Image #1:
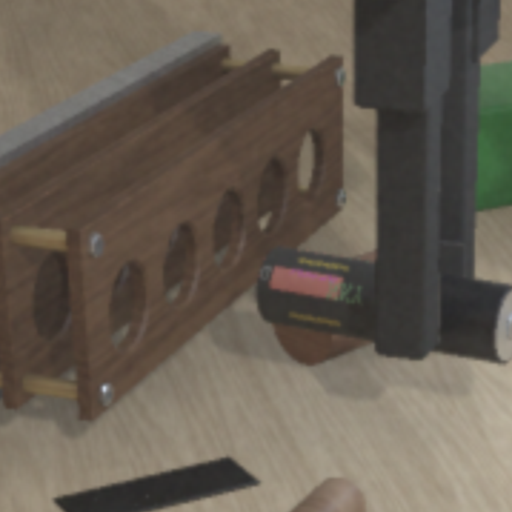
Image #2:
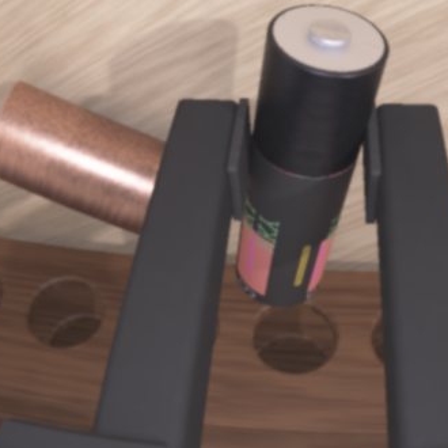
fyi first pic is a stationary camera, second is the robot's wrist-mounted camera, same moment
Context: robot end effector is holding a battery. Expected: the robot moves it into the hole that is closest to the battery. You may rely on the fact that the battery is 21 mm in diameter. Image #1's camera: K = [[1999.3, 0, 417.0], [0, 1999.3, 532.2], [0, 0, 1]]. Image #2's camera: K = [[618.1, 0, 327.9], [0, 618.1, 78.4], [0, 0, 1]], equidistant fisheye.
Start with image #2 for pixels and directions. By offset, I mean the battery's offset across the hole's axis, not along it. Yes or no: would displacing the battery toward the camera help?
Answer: Yes

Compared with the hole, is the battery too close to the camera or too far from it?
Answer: Too far

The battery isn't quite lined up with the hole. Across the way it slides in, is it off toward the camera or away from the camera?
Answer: away

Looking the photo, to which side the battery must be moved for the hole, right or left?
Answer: Right

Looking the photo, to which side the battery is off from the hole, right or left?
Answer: Left

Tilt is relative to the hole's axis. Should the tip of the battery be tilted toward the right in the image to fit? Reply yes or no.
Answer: yes
